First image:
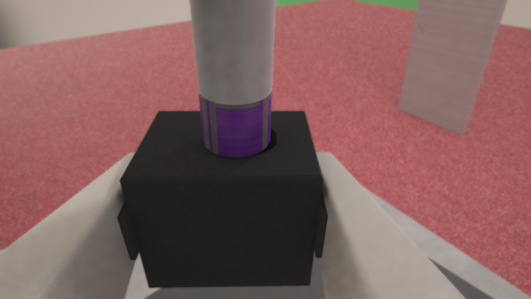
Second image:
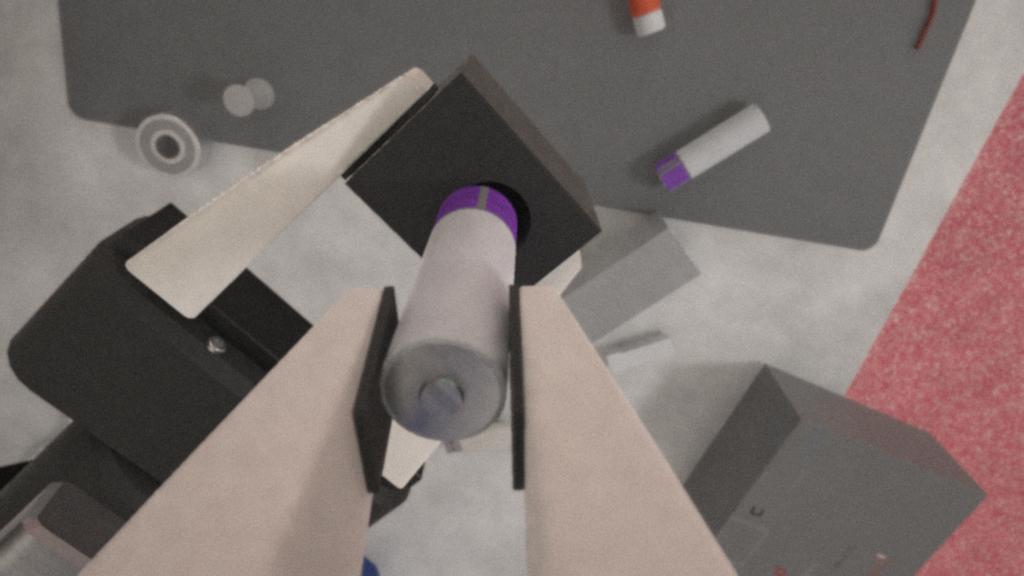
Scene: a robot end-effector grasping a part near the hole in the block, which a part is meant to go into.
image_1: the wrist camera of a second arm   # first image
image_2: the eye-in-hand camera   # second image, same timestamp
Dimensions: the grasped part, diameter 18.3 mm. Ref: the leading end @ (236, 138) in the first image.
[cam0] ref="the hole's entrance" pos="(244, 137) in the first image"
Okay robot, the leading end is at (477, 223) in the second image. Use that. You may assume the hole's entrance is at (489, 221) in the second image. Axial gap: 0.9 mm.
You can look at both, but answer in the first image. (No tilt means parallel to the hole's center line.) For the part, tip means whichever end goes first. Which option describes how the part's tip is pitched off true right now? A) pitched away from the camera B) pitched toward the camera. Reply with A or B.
A
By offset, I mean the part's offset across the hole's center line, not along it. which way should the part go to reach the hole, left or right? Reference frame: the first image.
right
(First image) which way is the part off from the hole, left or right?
left
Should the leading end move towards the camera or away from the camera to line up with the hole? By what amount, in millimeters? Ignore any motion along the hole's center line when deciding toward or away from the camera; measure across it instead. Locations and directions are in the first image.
2.0 mm away
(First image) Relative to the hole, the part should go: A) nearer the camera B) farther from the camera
B
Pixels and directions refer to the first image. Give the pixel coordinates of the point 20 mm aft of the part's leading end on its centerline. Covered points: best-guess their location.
(234, 68)
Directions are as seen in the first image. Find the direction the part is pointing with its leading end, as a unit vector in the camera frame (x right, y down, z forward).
[-0.03, 0.82, 0.57]
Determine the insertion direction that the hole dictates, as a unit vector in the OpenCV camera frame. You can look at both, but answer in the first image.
[-0.01, 0.85, 0.53]
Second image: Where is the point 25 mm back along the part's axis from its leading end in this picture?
(467, 270)
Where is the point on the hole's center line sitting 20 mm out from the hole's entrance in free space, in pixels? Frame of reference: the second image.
(486, 254)
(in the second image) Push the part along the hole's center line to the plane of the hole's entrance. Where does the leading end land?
(477, 221)
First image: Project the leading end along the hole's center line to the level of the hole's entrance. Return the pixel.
(237, 141)
